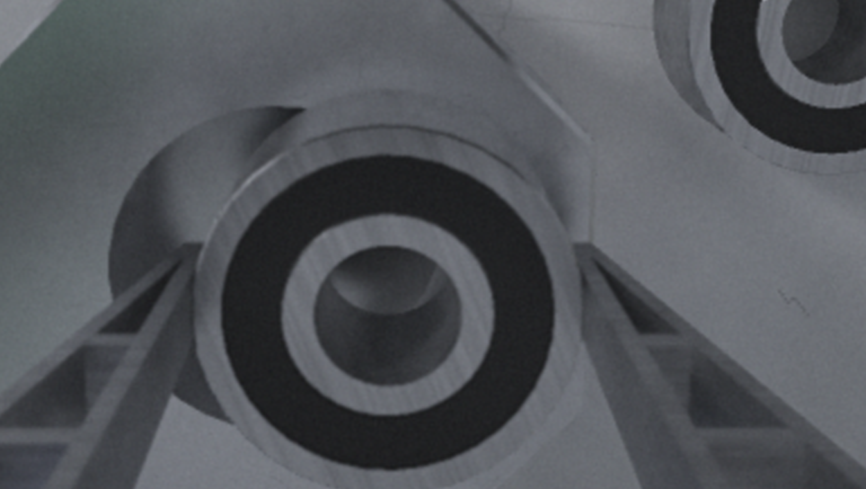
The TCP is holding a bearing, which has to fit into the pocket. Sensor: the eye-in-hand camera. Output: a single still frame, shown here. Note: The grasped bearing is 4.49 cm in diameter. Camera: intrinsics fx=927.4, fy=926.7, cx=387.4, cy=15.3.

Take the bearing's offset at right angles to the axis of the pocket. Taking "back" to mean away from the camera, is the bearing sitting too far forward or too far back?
too far forward
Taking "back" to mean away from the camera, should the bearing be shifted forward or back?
back
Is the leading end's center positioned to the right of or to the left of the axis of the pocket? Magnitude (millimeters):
14 mm right
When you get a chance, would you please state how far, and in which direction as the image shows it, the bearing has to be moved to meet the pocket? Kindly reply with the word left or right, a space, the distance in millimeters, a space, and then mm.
left 14 mm
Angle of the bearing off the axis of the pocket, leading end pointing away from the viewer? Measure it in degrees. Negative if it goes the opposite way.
0.0
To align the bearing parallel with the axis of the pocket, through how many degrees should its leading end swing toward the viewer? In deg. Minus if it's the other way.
0.0
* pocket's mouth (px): (279, 273)
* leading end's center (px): (387, 254)
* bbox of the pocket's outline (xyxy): [108, 106, 450, 431]
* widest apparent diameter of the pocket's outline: 342 px
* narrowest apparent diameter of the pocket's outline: 322 px
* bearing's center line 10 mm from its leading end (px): (387, 286)
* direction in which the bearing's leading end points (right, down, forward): [0.00, -0.14, 0.99]
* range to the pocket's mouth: 13.0 cm
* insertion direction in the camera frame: [0.00, -0.14, 0.99]
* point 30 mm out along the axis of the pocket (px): (245, 395)
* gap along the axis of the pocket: 0 mm
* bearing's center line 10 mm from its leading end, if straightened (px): (387, 286)
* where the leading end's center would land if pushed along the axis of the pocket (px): (387, 253)
